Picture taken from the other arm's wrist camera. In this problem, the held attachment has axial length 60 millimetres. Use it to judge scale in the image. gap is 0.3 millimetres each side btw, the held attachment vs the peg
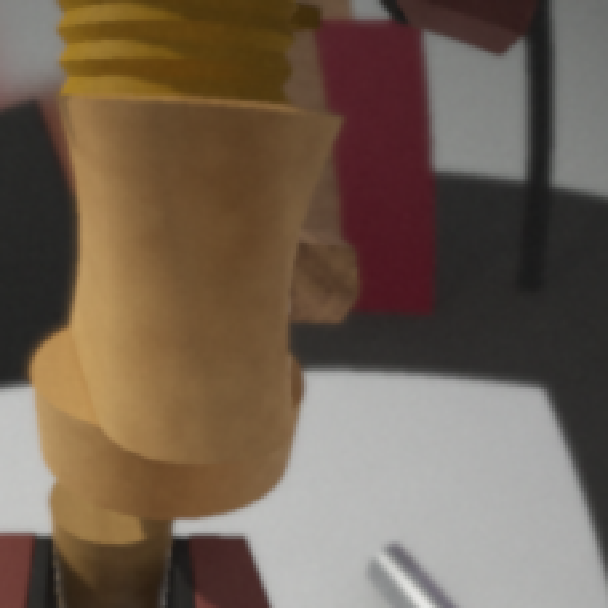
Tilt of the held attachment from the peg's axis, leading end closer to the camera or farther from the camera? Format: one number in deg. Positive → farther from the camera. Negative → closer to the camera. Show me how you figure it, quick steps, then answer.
If it were straight, the held attachment would be seen about 53° from end-on
It's seen about 55° from end-on
Its back end leans 55 - 53 = 2° farther from the camera, so its leading end points closer to the camera
So: -2
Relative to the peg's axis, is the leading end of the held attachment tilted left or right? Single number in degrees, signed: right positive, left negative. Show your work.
Leading end at (165, 438)
30 mm back along its center line: (175, 128)
If it were straight, that would be at (186, 130)
The difference has a component of 10.9 px left
At about 13.84 px/mm, that's 10.9 / 13.84 = 0.8 mm
Its back end leans asin(0.8 / 30) = 2° that way, so its leading end points right
So: 2
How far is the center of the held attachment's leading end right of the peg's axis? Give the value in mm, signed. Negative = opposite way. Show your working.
Leading end at (165, 438), peg at (112, 497)
Gap along the axis ≈ 9.3 mm
Pushed straight on, it lands at (159, 505)
Its miss has a component of 46.8 px right
Scale that way ≈ 9.07 px/mm
Offset = 46.8 / 9.07 = 5.2 mm
So: 5.2
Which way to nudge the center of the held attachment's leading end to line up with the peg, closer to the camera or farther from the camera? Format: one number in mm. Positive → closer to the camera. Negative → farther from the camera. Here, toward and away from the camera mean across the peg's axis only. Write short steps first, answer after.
Leading end at (165, 438), peg at (112, 497)
Gap along the axis ≈ 9.3 mm
Pushed straight on, it lands at (159, 505)
Its miss has a component of 5.8 px closer to the camera
Scale that way ≈ 6.12 px/mm
Offset = 5.8 / 6.12 = 0.9 mm
So: -0.9
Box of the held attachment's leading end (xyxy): [40, 378, 288, 522]
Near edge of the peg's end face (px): (108, 544)
